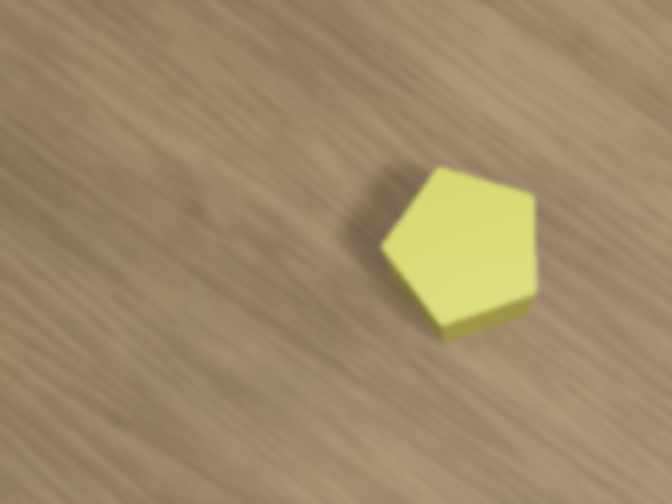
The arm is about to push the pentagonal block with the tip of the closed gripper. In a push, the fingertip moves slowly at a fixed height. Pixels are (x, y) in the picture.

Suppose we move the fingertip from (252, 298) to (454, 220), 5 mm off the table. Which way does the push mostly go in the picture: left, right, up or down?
right

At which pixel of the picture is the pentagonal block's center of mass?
(465, 260)

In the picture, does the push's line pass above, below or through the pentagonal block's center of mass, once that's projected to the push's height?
Above it

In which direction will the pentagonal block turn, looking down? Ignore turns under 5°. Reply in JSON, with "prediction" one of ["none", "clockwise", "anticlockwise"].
{"prediction": "clockwise"}
